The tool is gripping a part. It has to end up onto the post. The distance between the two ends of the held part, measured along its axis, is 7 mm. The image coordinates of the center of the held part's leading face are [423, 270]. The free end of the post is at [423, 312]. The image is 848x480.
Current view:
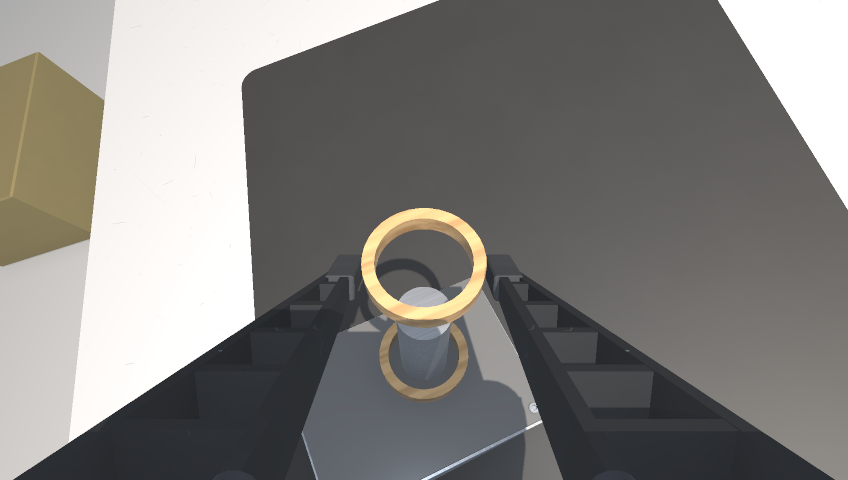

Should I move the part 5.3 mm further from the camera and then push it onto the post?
No. That move goes the wrong way. Shift the part 5.3 mm nearer to the camera. Then slide it straight on.
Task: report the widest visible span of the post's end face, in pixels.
57
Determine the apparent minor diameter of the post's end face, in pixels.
53
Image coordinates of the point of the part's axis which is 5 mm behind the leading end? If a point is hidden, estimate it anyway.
[424, 263]
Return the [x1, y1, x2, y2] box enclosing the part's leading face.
[363, 219, 484, 328]
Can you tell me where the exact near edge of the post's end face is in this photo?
[423, 340]
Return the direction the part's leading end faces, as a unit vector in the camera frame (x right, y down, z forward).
[0.00, 0.49, 0.87]
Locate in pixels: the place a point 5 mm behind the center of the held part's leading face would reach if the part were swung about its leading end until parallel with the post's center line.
[423, 263]
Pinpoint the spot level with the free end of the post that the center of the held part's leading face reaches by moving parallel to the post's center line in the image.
[423, 299]
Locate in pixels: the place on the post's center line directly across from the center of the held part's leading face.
[423, 284]
